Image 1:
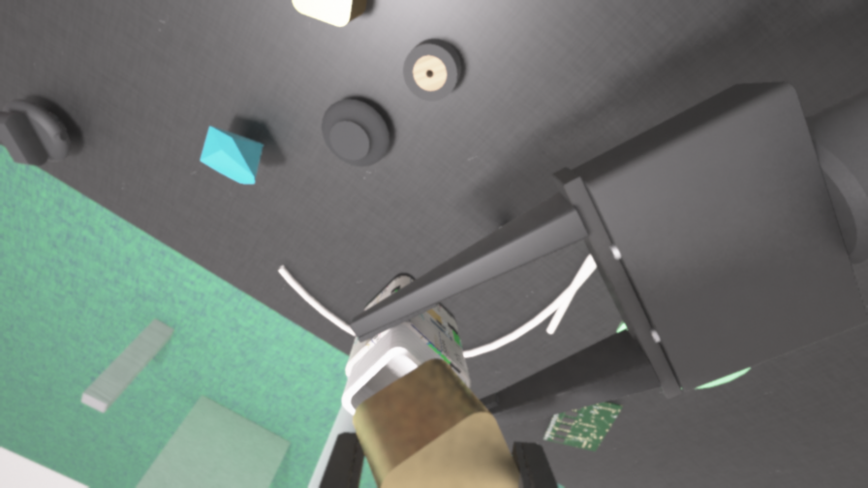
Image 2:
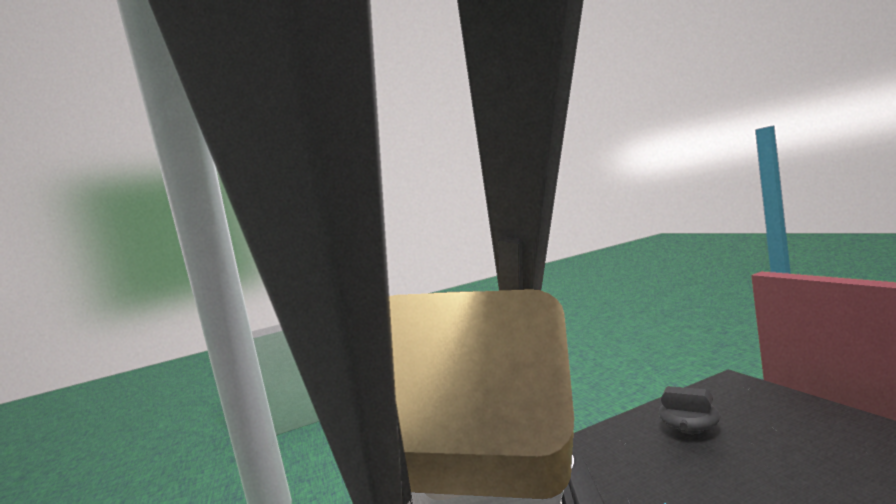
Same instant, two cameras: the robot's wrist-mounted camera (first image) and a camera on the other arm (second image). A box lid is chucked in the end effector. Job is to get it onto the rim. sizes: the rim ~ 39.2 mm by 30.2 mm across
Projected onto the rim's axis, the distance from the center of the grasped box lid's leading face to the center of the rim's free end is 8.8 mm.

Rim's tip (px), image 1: (408, 407)
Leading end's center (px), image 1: (420, 427)
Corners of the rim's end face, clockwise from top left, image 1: (336, 401), (398, 342), (478, 414), (417, 468)
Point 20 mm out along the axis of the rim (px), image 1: (407, 445)
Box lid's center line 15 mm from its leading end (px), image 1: (439, 458)
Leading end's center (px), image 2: (476, 418)
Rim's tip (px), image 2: (485, 431)
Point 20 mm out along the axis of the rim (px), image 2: (494, 378)
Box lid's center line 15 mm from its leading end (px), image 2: (466, 392)
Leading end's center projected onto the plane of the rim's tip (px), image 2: (473, 440)
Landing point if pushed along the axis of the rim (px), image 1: (420, 411)

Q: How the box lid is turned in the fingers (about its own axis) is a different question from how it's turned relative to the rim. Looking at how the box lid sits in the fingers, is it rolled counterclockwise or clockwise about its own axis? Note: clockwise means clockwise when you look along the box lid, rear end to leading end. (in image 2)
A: Counterclockwise

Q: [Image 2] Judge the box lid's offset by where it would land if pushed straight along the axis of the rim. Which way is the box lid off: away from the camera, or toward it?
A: toward

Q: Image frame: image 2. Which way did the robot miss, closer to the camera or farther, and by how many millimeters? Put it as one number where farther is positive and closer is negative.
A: -3.5 mm

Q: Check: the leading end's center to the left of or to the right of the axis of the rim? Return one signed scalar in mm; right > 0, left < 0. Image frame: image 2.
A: -2.8

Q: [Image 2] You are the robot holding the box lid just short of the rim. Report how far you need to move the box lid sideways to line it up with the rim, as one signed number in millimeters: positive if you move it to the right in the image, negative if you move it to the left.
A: +2.8 mm

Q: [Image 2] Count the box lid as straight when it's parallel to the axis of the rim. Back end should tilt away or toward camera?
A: away

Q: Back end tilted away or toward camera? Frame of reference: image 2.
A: toward

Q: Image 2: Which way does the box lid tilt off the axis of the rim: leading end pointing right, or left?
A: Right

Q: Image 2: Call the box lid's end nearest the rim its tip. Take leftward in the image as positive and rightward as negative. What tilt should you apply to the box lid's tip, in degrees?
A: 11°

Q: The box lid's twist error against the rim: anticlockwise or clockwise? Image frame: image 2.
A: The twist error is clockwise.

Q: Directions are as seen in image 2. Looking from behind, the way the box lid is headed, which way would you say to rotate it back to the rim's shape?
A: Counterclockwise.

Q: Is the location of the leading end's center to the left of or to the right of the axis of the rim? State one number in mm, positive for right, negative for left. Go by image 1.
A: 4.3

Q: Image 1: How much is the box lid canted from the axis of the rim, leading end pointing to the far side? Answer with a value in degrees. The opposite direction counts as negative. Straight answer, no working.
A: -4
